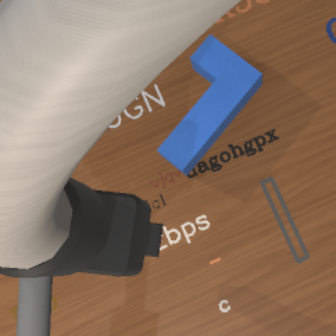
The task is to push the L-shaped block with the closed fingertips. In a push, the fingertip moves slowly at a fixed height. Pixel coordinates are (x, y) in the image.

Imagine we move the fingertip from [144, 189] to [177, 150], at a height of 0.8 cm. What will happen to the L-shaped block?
It slides along with almost no turn.
